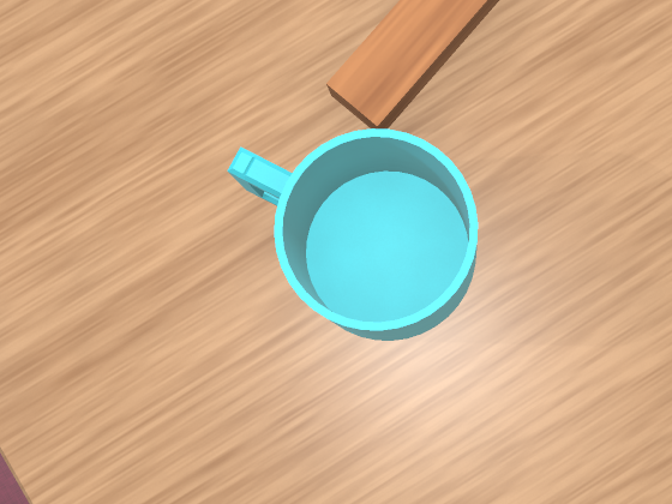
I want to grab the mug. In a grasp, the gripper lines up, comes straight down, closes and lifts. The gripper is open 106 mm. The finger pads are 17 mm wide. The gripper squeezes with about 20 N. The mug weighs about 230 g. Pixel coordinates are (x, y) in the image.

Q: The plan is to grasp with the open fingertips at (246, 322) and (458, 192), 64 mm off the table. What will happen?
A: A finger hits the mug on the way in.
